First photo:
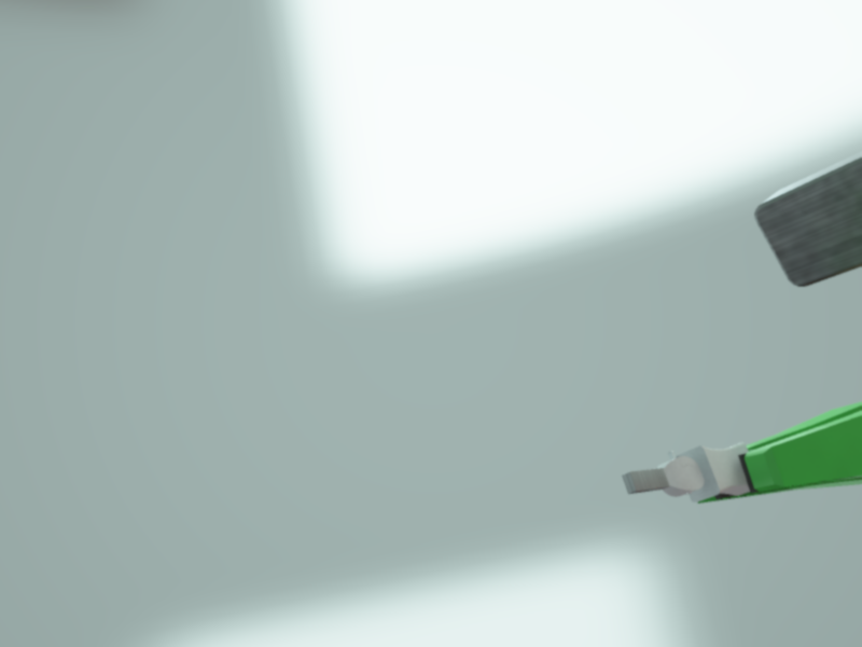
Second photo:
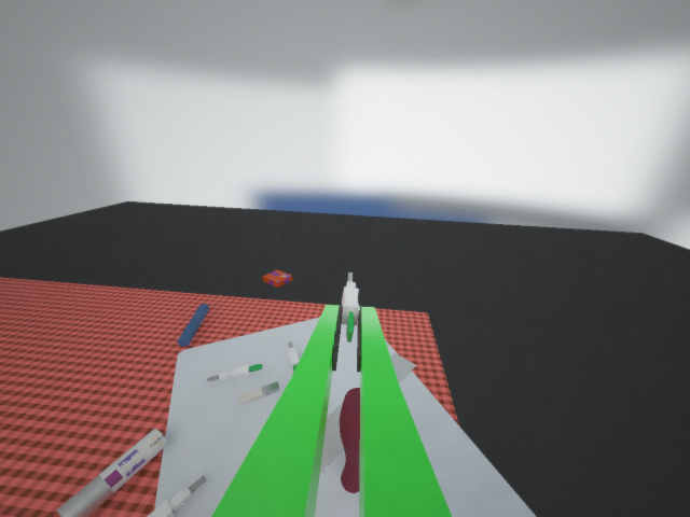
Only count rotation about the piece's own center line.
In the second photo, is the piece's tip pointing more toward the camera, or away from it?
Away

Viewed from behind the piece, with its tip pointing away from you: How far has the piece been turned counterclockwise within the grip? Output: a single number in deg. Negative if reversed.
-7.1

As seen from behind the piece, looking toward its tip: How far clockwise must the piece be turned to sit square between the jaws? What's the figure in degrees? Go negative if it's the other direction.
-7.1

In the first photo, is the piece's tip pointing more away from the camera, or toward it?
Toward
